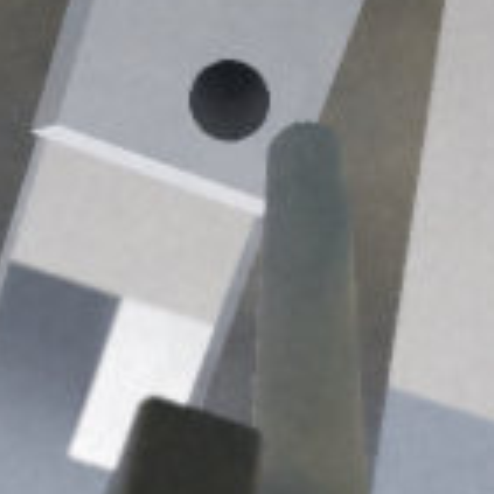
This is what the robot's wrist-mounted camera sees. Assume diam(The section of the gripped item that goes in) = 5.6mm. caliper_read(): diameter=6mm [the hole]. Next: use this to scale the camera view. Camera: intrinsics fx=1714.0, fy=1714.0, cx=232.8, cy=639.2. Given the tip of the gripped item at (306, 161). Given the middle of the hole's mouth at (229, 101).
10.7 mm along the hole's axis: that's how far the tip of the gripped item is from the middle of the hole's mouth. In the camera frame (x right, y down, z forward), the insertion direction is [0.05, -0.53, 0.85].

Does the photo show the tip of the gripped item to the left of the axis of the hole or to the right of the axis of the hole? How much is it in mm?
right, 5.9 mm
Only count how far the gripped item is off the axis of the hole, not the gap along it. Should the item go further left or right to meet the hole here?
left
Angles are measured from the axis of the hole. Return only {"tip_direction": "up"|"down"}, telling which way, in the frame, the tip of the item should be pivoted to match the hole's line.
{"tip_direction": "down"}
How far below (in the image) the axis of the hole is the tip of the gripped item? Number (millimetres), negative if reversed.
+1.3
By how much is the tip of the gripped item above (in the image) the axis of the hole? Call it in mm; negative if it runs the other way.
-1.3
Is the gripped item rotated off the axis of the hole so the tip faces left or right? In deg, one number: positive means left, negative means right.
+0.8
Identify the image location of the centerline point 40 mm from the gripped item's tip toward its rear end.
(307, 435)
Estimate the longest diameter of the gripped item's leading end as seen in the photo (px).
81 px
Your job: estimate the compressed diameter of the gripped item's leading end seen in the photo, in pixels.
79 px
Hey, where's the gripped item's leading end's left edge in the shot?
(266, 161)
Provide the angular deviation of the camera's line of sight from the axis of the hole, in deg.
14.9°
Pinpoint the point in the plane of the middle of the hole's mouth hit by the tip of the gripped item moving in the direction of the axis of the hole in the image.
(308, 119)
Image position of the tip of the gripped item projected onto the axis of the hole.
(221, 142)
